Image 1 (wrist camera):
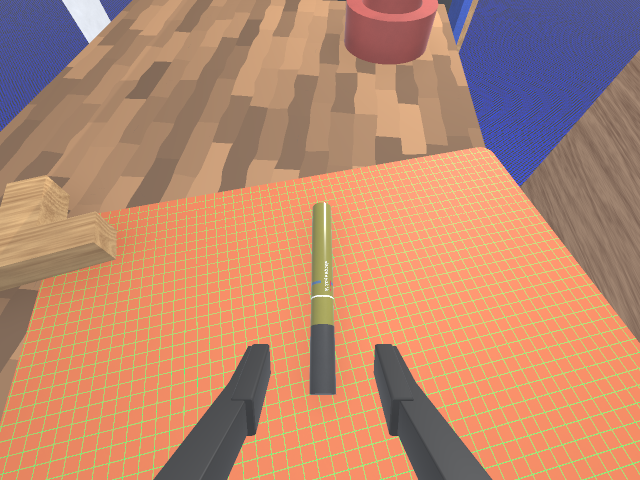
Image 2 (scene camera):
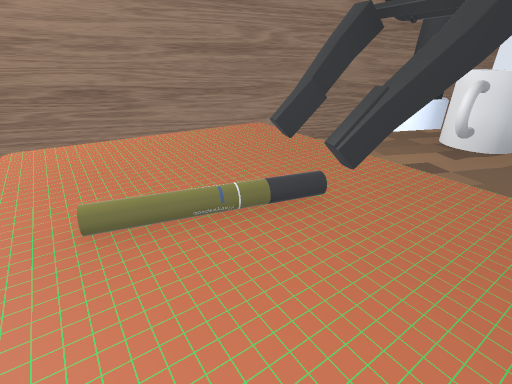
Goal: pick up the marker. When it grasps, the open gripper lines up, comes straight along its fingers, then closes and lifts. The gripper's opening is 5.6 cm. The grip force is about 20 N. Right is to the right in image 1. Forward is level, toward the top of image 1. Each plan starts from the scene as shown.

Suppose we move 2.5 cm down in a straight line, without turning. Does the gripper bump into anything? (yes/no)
no

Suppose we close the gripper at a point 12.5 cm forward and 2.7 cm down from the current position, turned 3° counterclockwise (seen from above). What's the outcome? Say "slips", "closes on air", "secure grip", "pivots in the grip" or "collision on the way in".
secure grip

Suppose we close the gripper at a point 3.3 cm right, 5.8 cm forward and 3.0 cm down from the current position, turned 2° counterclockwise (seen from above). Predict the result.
A finger hits the marker on the way in.
